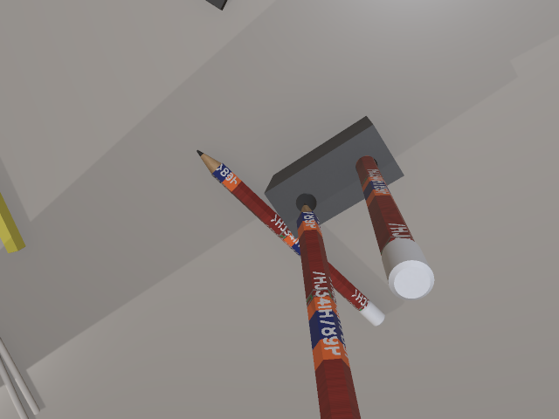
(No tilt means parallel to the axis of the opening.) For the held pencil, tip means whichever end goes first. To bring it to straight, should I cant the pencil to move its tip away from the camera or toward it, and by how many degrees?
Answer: Tip away from the camera, 10.1°
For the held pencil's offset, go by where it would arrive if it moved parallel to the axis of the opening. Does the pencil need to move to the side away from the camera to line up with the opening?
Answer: Yes
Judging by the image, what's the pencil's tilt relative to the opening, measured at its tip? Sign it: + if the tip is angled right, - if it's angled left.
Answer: -9.0°
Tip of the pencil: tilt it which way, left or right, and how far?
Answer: 9.0° to the right
